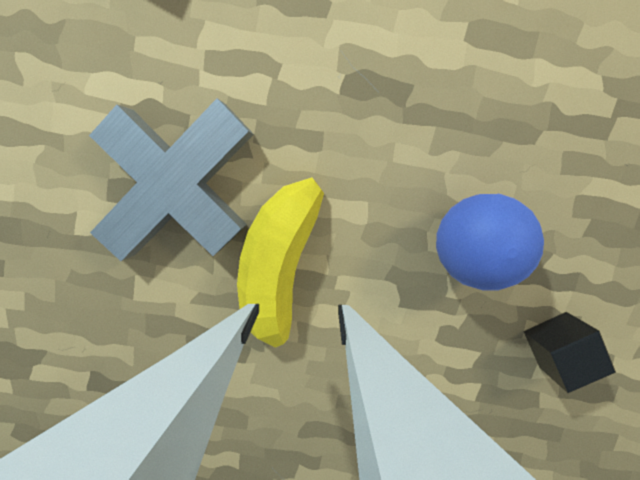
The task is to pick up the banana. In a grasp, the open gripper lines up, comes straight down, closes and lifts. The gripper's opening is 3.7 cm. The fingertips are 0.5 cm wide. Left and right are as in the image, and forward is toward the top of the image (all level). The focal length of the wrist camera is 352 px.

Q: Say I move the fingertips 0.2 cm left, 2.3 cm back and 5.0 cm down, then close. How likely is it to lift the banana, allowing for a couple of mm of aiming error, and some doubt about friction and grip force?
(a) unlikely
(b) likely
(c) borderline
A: a

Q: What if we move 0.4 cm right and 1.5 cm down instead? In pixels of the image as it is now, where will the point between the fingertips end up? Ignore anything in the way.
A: [309, 296]

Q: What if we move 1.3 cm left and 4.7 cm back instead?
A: [274, 396]

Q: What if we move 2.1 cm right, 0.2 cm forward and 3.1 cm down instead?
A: [339, 283]

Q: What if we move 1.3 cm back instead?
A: [299, 334]
